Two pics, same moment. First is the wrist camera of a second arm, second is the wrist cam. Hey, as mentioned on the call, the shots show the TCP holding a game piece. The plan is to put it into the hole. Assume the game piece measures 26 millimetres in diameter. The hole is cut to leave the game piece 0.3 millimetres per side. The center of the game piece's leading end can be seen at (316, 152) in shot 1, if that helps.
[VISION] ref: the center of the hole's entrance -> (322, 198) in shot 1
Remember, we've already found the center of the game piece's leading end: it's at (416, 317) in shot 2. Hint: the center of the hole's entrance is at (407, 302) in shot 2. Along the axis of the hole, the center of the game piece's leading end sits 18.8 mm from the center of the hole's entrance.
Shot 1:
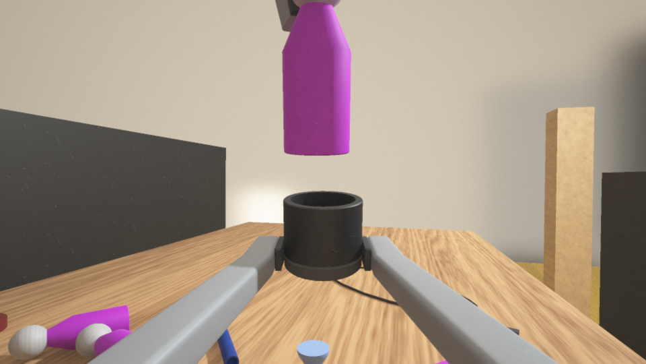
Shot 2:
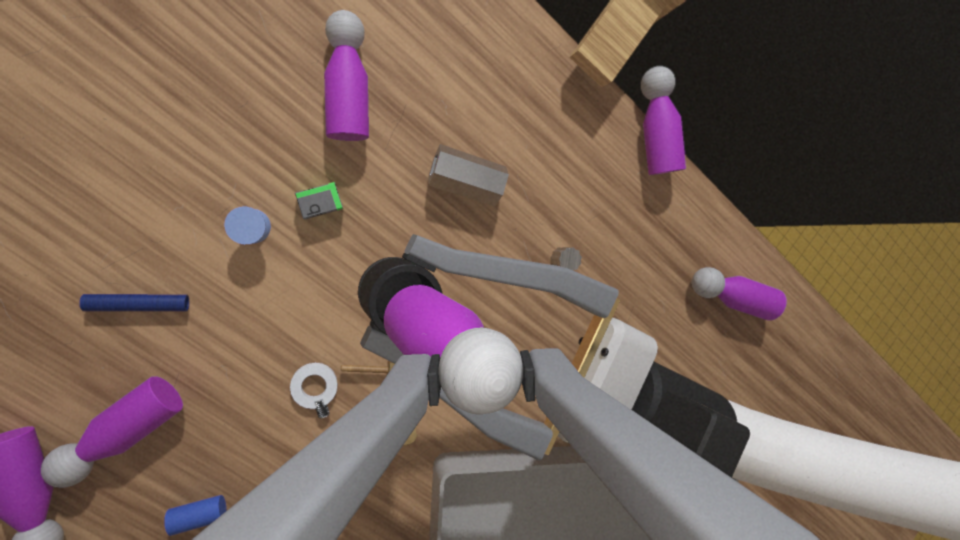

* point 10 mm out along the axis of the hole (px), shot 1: (322, 174)
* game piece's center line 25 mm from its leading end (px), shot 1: (316, 87)
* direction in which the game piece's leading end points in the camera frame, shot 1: [0.00, 0.98, 0.18]
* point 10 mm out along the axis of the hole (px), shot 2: (413, 307)
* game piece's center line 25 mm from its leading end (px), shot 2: (436, 334)
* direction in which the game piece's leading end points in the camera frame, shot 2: [-0.39, -0.14, 0.91]
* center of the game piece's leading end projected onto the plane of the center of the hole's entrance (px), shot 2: (404, 307)
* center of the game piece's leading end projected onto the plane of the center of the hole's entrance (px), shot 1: (316, 198)
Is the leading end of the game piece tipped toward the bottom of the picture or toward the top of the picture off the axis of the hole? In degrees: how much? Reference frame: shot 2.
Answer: 0°
